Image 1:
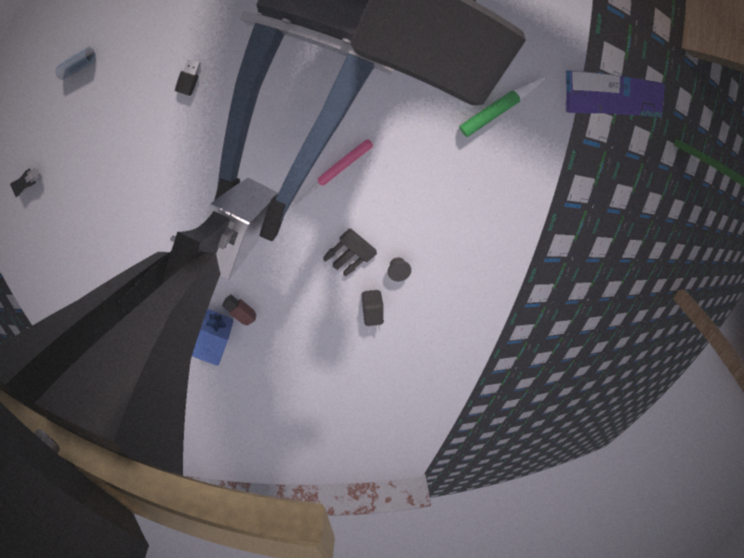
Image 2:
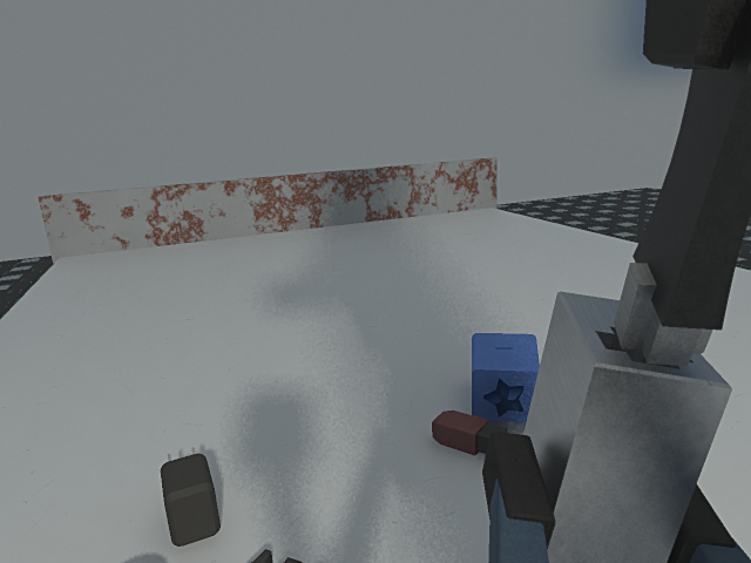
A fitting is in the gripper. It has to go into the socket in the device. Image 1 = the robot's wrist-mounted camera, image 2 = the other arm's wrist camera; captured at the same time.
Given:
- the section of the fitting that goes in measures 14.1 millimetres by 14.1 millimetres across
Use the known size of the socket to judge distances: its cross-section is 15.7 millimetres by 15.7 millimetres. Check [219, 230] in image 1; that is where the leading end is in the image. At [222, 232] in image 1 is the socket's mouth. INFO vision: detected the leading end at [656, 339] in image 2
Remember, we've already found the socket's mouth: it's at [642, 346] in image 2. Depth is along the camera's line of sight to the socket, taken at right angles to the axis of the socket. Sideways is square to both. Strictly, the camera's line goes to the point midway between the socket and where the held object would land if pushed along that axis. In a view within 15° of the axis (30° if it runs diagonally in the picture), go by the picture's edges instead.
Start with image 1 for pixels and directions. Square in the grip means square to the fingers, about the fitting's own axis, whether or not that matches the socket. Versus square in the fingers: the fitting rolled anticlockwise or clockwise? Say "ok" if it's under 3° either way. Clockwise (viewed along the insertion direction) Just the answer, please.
clockwise
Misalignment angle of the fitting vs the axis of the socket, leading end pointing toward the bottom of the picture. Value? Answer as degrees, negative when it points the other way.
1
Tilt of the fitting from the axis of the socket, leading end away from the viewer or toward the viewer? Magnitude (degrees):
away, 18°
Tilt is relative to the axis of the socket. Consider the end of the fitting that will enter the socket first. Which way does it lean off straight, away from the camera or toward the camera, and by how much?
Away from the camera, 18°
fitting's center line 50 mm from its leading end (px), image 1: [186, 259]
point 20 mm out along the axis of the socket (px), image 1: [204, 250]
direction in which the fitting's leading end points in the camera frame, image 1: [-0.21, -0.34, 0.92]
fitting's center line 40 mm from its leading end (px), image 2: [726, 129]
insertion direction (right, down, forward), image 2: [-0.11, 0.94, 0.34]
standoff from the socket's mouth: 2 mm
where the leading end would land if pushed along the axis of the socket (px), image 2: [652, 351]
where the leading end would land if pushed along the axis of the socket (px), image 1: [221, 228]
